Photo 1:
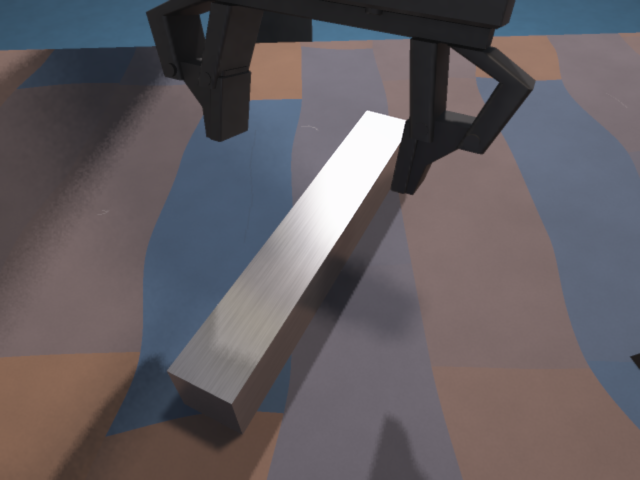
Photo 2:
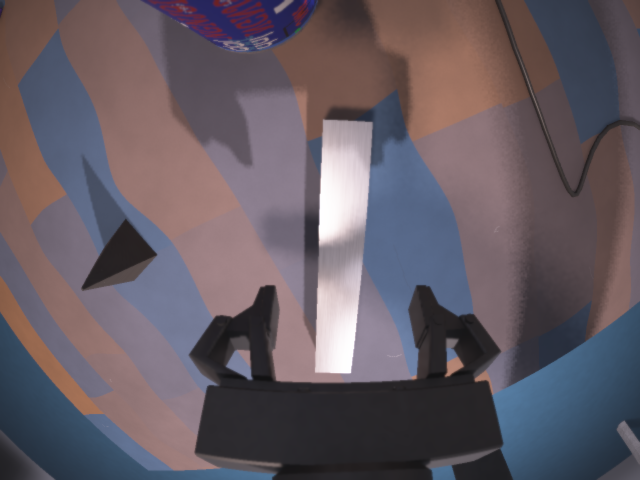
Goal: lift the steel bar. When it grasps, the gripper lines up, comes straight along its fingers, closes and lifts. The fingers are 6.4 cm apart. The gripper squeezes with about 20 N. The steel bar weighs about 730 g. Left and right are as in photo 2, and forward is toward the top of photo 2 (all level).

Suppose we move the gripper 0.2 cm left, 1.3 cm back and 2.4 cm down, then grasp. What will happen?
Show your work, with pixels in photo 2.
Open fingertips: [282, 295] and [395, 294]
Their height above the table: 3.0 cm
Way in: clear.
Between the pads: nothing. They close 0.3 cm short of it.
Answer: The fingers miss it, and close on air.
